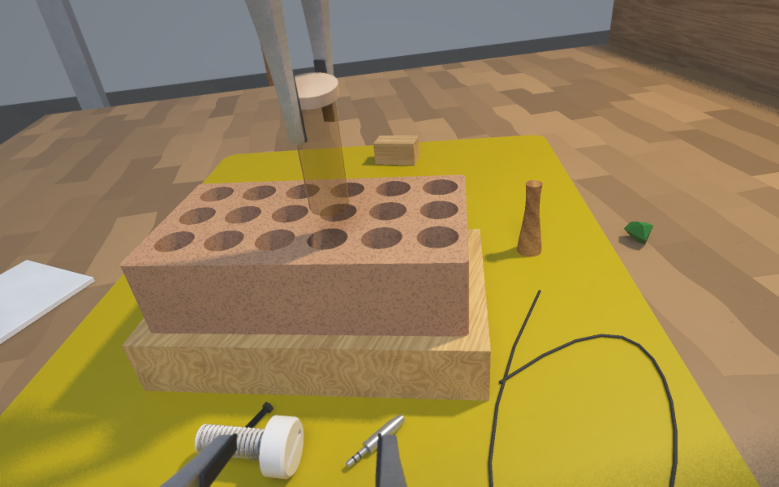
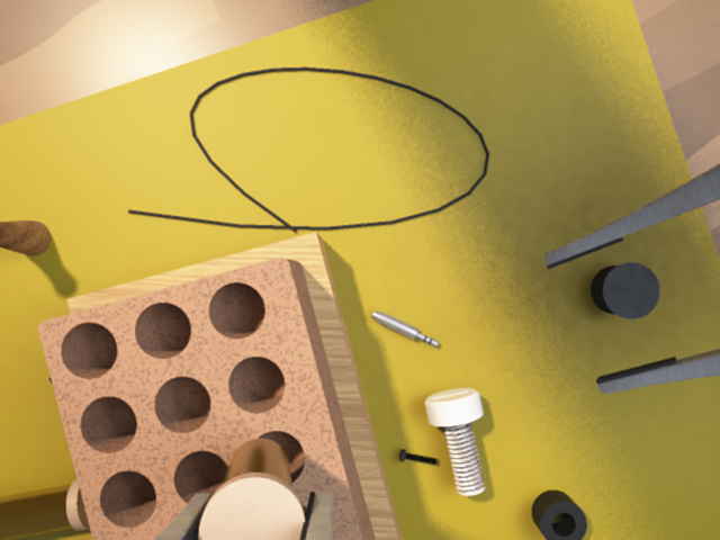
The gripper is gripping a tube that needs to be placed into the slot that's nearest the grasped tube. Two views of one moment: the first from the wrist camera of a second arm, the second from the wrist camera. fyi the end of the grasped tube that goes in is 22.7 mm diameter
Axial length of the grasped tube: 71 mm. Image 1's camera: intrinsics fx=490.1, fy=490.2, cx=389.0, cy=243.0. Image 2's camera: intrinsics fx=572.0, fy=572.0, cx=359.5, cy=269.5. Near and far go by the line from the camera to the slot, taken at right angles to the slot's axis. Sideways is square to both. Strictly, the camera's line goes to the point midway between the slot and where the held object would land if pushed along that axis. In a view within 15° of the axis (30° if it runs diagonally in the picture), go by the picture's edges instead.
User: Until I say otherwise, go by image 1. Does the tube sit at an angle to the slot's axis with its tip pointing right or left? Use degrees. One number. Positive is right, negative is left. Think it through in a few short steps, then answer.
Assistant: Tip at (329, 204)
50 mm back along its center line: (315, 125)
If it were straight, that would be at (314, 118)
The difference has a component of 0.0 px right
At about 1.99 px/mm, that's 0.0 / 1.99 = 0.0 mm
Its rear end leans asin(0.0 / 50) = 0° that way
Answer: 0
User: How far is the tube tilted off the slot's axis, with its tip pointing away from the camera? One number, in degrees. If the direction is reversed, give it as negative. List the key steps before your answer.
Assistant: If it were straight, the tube would be seen about 63° from end-on
It's seen about 53° from end-on
Its rear end leans 63 - 53 = 10° closer to the camera, so its tip points farther from the camera
Answer: +10
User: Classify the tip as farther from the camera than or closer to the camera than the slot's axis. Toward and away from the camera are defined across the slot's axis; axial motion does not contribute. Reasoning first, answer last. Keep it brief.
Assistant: Image 1: tip at (329, 204), slot at (327, 238)
Image 2: tip at (259, 468), slot at (276, 459)
Let g be the gap along the axis, d the offset away from image 1's camera, and s the offset to the right in image 1
s ≈ 4.5 mm
In image 1 it looks 18.6 mm out along the axis: 0.86 g + 0.51 d = 18.6
In image 2 it looks 5.6 mm out along the axis: 0.33 g + 0.8 d - 0.5 s = 5.6
Solving: g = 20.9 mm, d = 1.2 mm
Answer: farther
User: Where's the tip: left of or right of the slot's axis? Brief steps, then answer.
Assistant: Tip at (329, 204), slot at (327, 238)
Gap along the axis ≈ 20.9 mm
Pushed straight in, it lands at (334, 236)
Its miss has a component of 7.7 px right
Scale that way ≈ 1.71 px/mm
Offset = 7.7 / 1.71 = 4.5 mm
Answer: right
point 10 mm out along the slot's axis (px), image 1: (324, 223)
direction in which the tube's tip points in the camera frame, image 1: [0.05, 0.74, 0.67]
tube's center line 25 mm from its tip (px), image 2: (257, 485)
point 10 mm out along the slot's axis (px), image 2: (272, 467)
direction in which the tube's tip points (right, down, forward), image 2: [-0.15, 0.11, 0.98]
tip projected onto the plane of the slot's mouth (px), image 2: (268, 451)
